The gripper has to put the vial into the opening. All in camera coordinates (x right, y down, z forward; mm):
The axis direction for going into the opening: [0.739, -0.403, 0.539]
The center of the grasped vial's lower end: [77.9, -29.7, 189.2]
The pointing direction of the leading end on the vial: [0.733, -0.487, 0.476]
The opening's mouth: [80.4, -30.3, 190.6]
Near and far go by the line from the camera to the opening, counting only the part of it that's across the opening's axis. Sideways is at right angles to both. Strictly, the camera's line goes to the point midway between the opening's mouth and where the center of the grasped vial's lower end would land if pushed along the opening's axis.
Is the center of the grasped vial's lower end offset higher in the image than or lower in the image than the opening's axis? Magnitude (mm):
Higher, 1 mm
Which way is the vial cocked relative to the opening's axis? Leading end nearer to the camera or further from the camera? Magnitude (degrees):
Nearer, 4.5°
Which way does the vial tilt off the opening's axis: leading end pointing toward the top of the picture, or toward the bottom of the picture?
Up
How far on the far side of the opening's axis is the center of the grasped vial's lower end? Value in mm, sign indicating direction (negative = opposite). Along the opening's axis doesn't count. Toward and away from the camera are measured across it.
0
